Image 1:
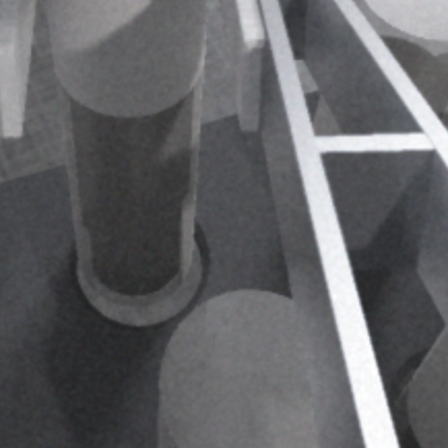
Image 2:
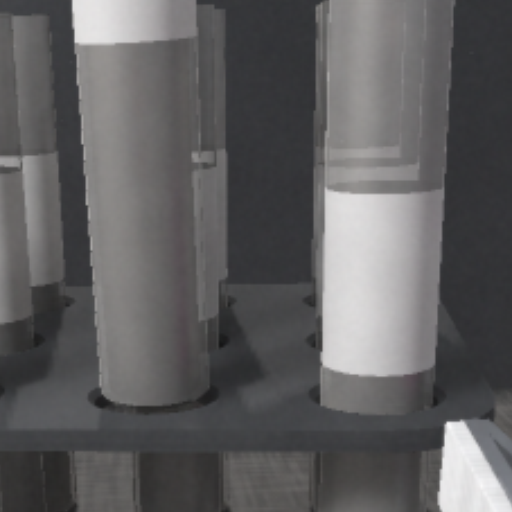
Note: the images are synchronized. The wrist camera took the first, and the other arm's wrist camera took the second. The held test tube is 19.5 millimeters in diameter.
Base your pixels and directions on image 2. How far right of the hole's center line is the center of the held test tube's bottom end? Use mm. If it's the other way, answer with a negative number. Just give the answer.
+0.4

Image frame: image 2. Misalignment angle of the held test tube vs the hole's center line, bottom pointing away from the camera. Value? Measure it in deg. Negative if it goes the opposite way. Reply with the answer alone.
+3

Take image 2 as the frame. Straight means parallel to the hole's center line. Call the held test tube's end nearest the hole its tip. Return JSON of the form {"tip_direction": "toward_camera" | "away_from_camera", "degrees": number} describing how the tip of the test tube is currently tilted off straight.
{"tip_direction": "away_from_camera", "degrees": 3}

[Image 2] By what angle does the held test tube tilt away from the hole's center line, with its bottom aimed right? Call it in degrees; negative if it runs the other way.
+1

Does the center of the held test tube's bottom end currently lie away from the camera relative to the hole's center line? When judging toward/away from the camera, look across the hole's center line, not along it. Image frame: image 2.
no

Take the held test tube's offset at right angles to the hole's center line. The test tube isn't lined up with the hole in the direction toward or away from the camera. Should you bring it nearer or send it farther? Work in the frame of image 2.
Farther
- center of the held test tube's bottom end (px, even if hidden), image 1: [135, 252]
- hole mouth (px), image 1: [139, 258]
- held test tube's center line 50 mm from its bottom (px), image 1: [130, 92]
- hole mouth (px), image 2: [153, 394]
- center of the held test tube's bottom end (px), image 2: [155, 392]
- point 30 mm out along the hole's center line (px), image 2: [148, 227]
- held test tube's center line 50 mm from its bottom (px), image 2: [139, 103]
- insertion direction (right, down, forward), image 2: [0.03, 0.93, 0.36]
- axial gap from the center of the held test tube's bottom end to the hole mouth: 0.7 mm
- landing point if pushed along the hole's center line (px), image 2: [155, 396]
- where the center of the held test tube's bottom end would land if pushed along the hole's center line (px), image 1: [135, 254]

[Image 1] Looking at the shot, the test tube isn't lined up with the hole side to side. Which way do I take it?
Right

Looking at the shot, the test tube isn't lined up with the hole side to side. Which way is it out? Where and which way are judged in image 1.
Left
